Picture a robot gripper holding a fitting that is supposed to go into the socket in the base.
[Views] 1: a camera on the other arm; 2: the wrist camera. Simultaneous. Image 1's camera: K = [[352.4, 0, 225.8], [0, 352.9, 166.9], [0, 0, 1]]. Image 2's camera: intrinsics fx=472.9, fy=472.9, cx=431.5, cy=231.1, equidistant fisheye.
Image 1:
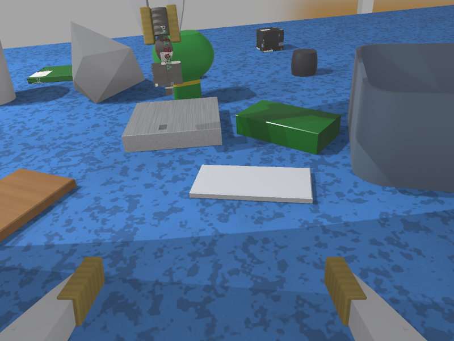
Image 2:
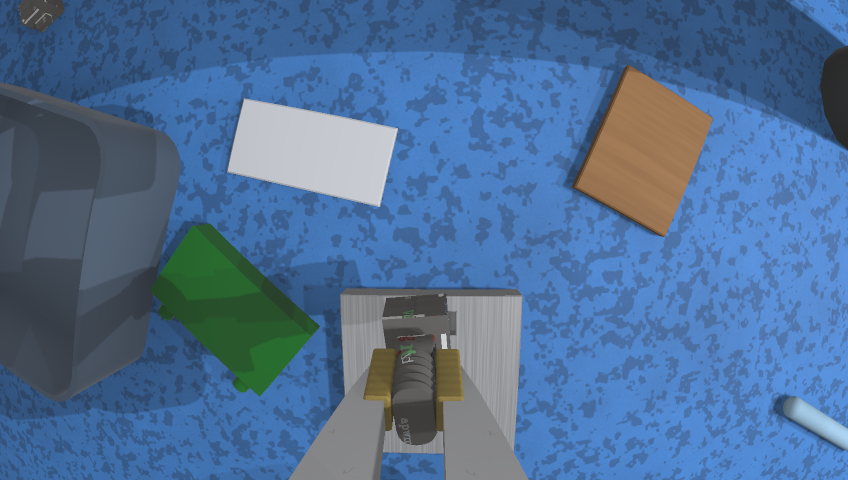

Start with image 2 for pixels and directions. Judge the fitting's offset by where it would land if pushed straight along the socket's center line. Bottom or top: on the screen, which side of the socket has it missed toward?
top
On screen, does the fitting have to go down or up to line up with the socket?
Down
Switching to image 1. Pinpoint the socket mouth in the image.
x=163, y=126
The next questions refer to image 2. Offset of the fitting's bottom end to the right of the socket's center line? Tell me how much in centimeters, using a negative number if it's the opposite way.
-0.93
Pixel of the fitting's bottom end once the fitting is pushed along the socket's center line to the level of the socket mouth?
x=422, y=296
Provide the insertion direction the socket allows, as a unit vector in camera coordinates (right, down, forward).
[0.02, -0.08, 1.00]
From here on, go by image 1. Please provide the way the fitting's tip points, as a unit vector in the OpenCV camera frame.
[0.09, 0.95, 0.30]
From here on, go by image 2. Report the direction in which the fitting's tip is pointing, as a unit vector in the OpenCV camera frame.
[0.00, -0.29, 0.96]
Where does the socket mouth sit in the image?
x=448, y=323
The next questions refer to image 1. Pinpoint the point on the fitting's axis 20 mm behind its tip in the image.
x=165, y=61
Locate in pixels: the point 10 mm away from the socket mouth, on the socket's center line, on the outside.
x=160, y=113
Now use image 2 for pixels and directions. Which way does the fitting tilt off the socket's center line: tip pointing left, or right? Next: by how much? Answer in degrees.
1.0° left
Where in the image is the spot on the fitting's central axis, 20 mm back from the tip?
x=418, y=348
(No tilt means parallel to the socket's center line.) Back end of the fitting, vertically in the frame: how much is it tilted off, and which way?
12.7°, down
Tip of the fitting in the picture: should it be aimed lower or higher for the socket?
lower
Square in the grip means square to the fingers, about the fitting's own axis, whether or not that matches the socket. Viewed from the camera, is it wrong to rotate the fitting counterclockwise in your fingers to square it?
Yes
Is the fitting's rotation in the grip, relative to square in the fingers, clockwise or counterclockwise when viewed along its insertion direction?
Counterclockwise
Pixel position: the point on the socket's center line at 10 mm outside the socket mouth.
x=449, y=331
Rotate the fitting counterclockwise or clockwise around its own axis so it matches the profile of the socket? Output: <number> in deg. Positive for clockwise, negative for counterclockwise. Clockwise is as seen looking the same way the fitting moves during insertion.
4.9
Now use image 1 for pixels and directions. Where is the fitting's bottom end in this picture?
x=170, y=94
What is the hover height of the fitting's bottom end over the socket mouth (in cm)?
2.54
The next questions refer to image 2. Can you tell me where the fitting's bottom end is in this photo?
x=419, y=314
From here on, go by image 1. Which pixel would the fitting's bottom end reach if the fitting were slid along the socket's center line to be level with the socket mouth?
x=175, y=131
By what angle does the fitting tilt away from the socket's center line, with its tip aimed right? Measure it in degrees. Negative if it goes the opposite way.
-0.7
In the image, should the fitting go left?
Yes
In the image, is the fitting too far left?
No
